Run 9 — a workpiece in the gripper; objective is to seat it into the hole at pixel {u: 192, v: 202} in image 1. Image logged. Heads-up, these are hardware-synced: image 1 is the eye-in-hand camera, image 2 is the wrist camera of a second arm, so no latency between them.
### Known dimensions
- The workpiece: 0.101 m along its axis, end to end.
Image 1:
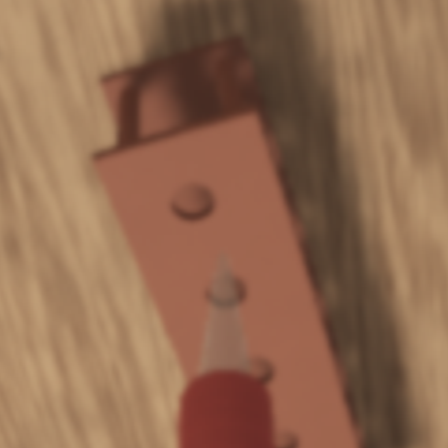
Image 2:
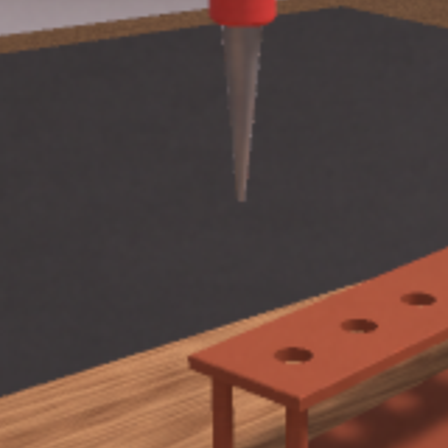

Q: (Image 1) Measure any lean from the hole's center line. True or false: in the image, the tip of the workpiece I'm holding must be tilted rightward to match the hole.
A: False
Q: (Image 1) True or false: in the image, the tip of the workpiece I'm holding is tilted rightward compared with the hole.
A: True
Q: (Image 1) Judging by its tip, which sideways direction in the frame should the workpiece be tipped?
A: Left
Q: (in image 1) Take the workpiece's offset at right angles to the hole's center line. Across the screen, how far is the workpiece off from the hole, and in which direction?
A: 4.8 mm to the right
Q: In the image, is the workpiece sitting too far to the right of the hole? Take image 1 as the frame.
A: Yes
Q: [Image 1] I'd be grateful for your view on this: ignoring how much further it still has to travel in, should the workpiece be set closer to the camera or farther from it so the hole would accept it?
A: farther
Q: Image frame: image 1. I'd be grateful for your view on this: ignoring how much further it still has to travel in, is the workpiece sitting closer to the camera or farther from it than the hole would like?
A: closer
